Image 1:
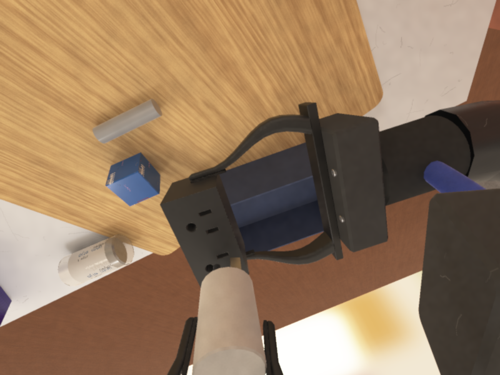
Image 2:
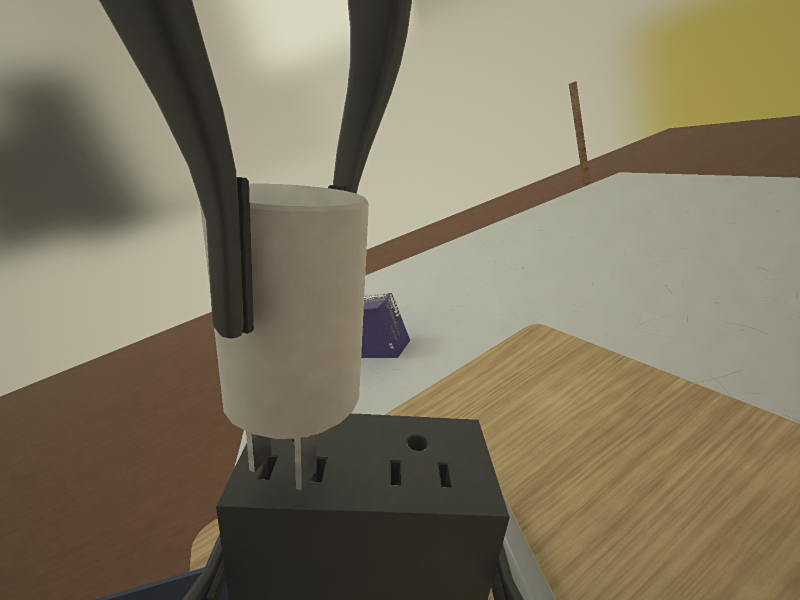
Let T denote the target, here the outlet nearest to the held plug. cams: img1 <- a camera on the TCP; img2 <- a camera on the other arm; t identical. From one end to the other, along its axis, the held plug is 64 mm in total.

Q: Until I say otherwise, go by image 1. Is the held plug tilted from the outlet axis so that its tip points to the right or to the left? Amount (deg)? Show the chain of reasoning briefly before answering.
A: Tip at [226, 266]
50 mm back along its center line: [228, 341]
If it were straight, that would be at [228, 341]
The difference has a component of 0.0 px to the left
At about 2.28 px/mm, that's 0.0 / 2.28 = 0.0 mm
Its rear end leans asin(0.0 / 50) = 0° that way
=> 0°
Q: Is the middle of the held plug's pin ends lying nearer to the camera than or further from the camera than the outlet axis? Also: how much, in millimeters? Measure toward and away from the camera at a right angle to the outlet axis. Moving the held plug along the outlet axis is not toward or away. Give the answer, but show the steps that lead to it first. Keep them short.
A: Image 1: tip at [226, 266], outlet at [218, 265]
Image 2: tip at [295, 456], outlet at [298, 452]
Let g be the gap along the axis, d the offset away from image 1's camera, and s the offset to the right in image 1
s ≈ 4.9 mm
In image 1 it looks 0.6 mm out along the axis: 0.62 g + 0.78 d - 0.02 s = 0.6
In image 2 it looks -0.7 mm across the axis (right is positive): -0.85 d - 0.53 s = -0.7
Solving: g = 3.9 mm, d = -2.2 mm
=> nearer, 2.2 mm
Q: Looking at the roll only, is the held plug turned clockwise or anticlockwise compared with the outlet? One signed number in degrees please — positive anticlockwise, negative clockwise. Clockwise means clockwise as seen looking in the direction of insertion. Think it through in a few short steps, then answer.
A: Across its tip, its midline runs from [213, 266] to [239, 266]
Matched to the outlet, that would run from [213, 270] to [238, 262]
So it's rolled about 21° clockwise
=> -21
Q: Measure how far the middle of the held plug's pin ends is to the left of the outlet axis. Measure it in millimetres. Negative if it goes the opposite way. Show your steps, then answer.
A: Tip at [226, 266], outlet at [218, 265]
Gap along the axis ≈ 3.9 mm
Pushed straight in, it lands at [226, 262]
Its miss has a component of 7.6 px to the right
Scale that way ≈ 1.55 px/mm
Offset = 7.6 / 1.55 = 4.9 mm
=> -4.9
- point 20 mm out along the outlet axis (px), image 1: [218, 288]
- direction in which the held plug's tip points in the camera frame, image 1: [-0.12, -0.35, 0.93]
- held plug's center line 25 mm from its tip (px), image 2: [293, 371]
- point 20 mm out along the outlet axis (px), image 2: [296, 389]
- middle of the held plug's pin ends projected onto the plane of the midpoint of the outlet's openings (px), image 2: [296, 468]
